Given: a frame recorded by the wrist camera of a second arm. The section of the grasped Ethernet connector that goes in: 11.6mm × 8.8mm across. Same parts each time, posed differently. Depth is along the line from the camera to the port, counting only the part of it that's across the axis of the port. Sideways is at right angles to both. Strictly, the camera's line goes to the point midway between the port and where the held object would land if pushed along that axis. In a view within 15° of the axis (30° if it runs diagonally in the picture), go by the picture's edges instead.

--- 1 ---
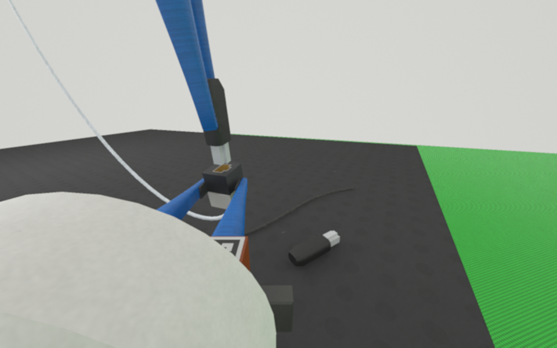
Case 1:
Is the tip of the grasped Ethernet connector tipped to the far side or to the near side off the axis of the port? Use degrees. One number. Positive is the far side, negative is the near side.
2

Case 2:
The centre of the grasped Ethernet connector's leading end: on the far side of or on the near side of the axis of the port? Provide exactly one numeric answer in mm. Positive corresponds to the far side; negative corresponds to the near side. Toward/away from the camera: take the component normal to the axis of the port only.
-1
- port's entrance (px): [222, 168]
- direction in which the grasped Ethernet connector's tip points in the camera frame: [0.01, 0.87, 0.50]
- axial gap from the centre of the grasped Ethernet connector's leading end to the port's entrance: 6 mm

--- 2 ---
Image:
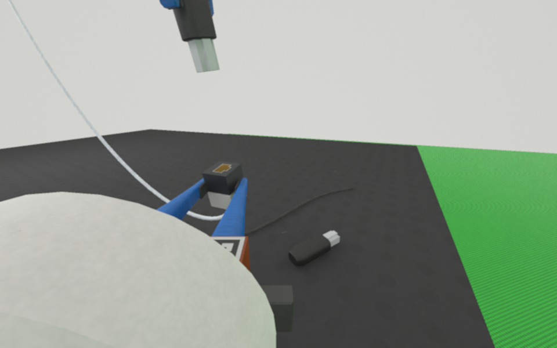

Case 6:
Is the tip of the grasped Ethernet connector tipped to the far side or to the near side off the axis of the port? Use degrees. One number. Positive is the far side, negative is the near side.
1

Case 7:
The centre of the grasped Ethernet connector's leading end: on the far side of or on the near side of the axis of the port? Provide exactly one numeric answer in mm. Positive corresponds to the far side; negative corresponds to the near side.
-3
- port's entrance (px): [222, 168]
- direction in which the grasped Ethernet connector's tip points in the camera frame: [0.11, 0.85, 0.52]
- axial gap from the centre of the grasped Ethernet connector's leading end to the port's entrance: 64 mm

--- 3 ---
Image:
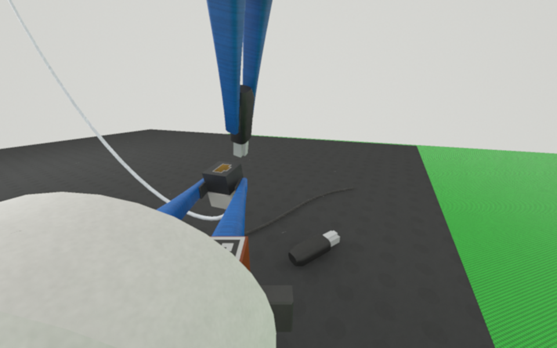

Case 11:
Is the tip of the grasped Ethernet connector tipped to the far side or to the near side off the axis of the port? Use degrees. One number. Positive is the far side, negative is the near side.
20

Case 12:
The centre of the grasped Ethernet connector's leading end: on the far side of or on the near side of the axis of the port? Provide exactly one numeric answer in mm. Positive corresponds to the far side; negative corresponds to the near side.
20
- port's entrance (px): [222, 168]
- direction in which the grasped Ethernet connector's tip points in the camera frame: [-0.17, 0.69, 0.70]
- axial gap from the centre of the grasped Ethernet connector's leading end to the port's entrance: 2 mm

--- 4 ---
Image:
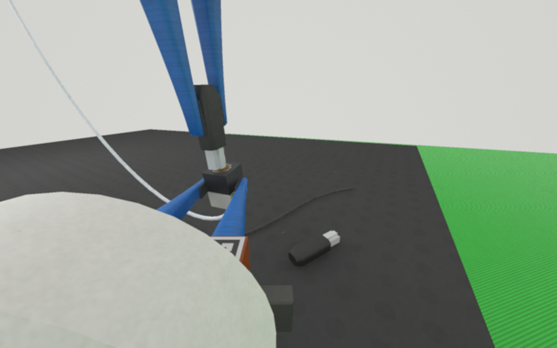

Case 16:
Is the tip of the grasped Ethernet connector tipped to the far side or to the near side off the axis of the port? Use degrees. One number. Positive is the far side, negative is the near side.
-3

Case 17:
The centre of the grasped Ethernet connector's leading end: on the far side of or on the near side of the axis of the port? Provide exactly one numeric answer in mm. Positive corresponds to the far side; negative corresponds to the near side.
-3
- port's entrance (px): [222, 168]
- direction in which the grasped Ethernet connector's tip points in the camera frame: [0.03, 0.91, 0.42]
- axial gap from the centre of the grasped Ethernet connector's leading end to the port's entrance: 3 mm

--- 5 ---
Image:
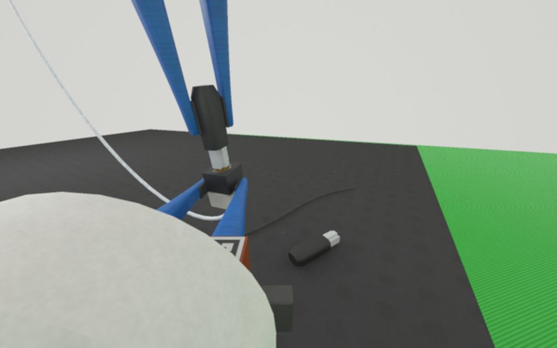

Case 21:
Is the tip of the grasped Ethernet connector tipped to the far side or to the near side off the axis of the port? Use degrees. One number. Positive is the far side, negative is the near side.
0
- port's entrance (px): [222, 168]
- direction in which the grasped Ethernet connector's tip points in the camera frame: [0.06, 0.88, 0.48]
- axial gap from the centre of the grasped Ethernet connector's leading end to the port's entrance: 2 mm
